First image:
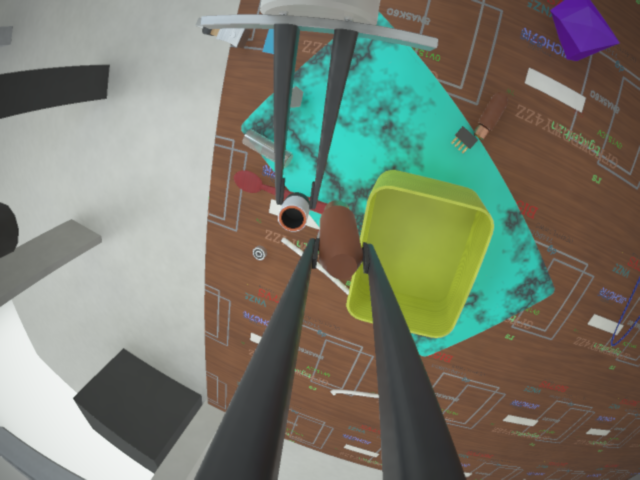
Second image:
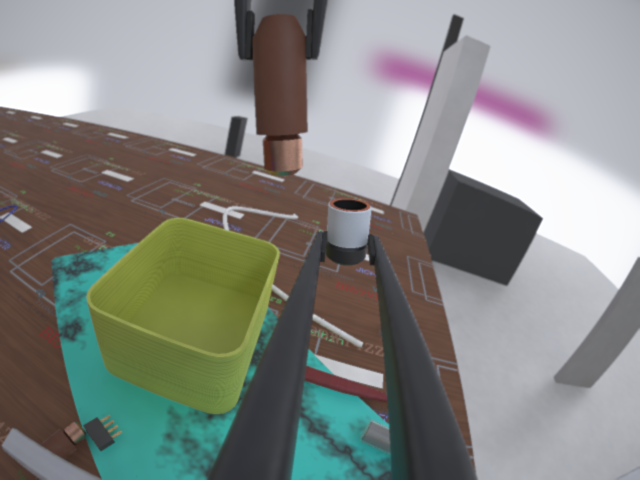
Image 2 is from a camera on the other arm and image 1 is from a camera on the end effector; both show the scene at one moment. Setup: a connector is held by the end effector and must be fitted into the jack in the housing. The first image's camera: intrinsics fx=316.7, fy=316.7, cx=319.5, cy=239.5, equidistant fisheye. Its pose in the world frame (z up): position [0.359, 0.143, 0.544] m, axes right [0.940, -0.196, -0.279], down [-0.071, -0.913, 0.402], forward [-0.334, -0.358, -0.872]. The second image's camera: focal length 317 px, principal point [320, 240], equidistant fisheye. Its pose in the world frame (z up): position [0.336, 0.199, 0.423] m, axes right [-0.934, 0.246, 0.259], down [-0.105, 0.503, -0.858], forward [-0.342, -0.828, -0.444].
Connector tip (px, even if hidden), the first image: [336, 210]
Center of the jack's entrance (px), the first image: [292, 218]
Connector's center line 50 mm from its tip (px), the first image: [341, 262]
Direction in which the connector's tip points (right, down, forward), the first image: [0.01, -0.47, 0.88]
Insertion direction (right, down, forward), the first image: [0.07, -0.46, 0.88]
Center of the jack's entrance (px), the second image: [350, 204]
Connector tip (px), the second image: [283, 172]
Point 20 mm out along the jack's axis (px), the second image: [353, 155]
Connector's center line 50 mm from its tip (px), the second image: [279, 28]
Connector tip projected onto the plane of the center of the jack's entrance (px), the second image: [283, 213]
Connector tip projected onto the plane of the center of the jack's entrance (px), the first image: [337, 200]
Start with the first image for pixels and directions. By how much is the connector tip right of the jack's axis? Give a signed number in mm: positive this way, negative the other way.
22.9
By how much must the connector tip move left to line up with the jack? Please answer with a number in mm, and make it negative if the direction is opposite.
22.9
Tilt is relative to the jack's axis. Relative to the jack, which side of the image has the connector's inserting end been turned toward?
Left
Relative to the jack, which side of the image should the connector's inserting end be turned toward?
Right
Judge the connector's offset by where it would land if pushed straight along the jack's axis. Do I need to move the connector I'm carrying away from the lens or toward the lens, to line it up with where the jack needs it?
I need to move it away from the lens.
